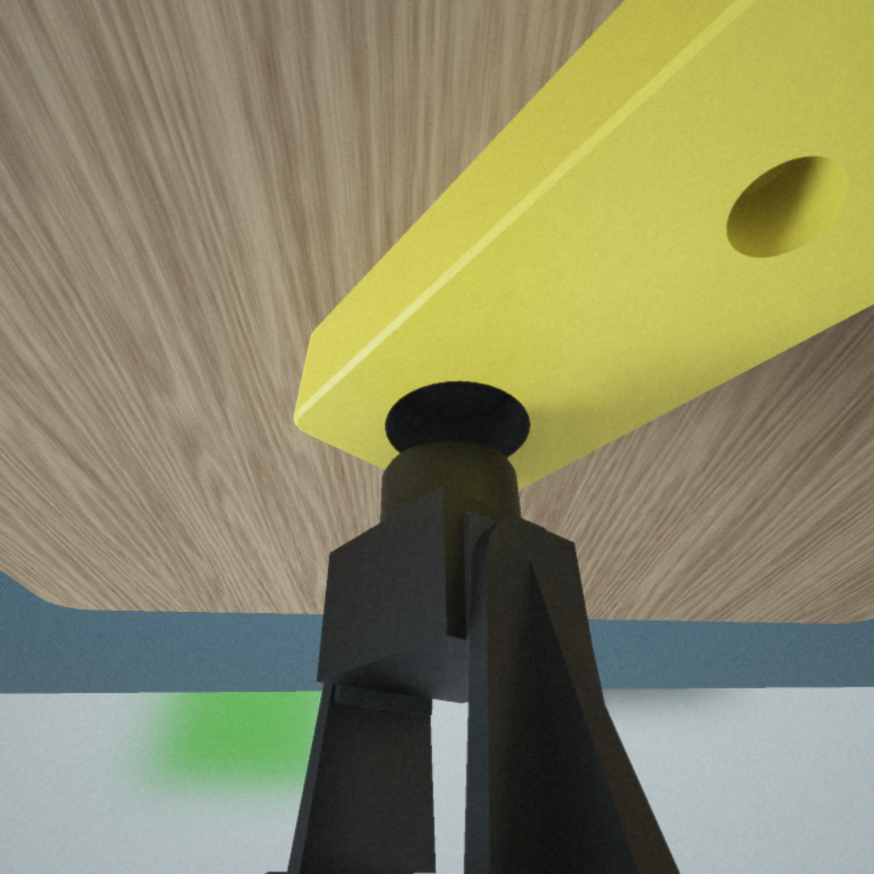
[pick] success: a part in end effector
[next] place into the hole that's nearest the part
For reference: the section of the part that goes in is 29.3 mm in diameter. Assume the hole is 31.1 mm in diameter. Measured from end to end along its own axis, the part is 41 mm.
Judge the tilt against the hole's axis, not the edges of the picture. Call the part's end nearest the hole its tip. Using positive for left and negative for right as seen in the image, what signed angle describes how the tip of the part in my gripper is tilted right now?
2°
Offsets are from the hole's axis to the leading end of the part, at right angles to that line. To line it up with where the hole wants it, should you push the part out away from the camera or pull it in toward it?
Pull in
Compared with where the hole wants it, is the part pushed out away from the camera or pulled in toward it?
Pushed out
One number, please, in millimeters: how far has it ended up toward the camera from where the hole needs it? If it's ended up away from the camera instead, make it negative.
-8 mm
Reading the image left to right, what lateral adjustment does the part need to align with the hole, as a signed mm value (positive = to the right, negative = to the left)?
+2 mm
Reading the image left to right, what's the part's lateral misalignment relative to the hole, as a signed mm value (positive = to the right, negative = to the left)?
-2 mm
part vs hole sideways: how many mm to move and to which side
2 mm, right
